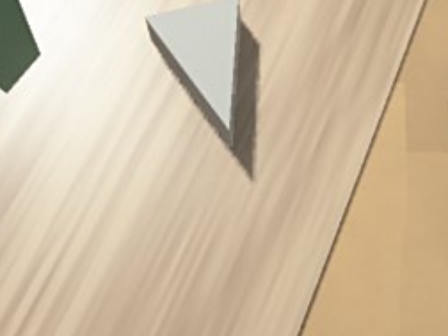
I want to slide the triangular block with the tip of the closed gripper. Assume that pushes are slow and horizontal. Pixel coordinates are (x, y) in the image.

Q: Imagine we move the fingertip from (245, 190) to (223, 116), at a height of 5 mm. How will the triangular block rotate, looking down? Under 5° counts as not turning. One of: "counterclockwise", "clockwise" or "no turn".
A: no turn
